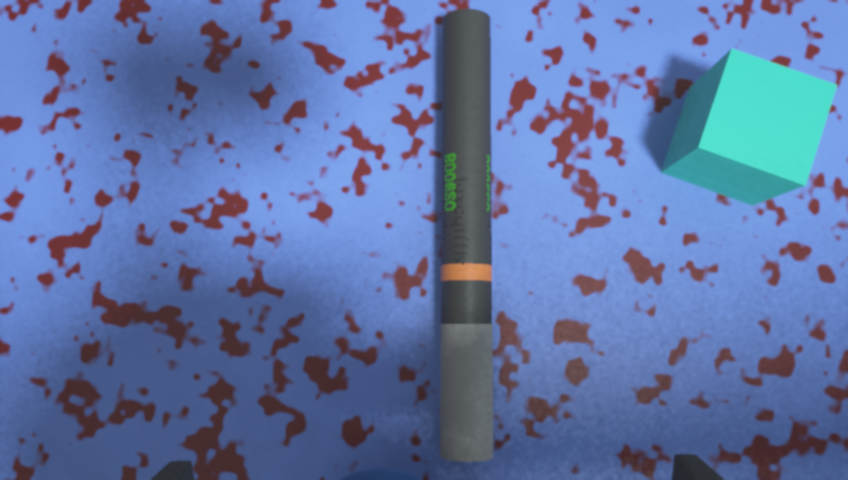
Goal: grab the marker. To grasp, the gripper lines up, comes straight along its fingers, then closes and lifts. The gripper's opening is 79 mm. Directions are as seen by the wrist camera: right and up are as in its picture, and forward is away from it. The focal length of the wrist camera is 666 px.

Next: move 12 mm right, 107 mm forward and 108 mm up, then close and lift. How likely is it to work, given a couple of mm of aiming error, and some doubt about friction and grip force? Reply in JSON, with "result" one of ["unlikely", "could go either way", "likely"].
{"result": "could go either way"}

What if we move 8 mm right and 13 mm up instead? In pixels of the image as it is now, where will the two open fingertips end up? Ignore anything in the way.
[239, 398] and [718, 391]

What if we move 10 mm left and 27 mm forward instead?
[190, 429] and [574, 424]

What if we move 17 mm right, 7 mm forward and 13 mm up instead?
[302, 388] and [751, 381]
